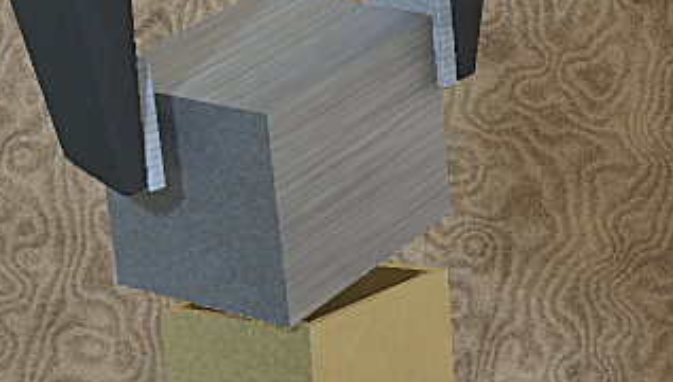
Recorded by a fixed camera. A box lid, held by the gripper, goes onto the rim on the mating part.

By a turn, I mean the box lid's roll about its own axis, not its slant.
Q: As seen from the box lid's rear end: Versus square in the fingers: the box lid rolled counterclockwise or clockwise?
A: counterclockwise
